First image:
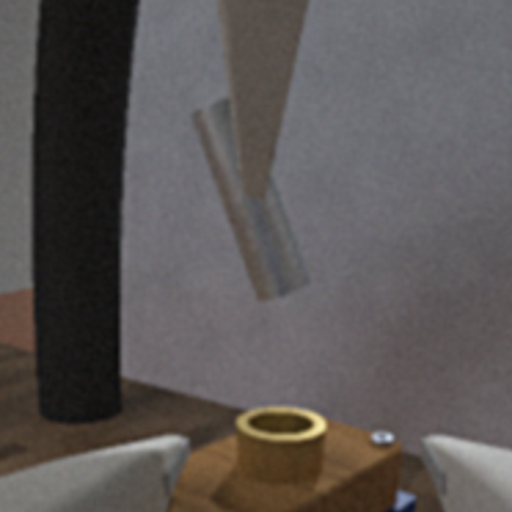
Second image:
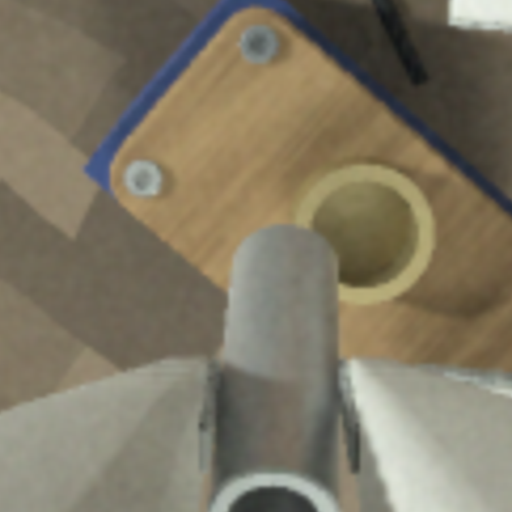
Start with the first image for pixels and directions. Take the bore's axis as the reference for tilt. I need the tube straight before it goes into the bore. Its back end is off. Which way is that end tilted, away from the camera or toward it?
Away from the camera.

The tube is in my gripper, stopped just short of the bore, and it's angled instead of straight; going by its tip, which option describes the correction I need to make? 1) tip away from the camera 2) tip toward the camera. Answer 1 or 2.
1

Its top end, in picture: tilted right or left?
left

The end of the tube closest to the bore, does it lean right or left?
It leans right.

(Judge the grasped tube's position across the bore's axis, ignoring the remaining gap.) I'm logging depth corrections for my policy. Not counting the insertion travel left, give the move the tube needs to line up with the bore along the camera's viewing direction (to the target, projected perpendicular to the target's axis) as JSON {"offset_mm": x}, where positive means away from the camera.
{"offset_mm": -13}

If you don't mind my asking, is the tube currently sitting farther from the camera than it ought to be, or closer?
farther

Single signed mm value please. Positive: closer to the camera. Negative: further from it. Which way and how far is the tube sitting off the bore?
-13
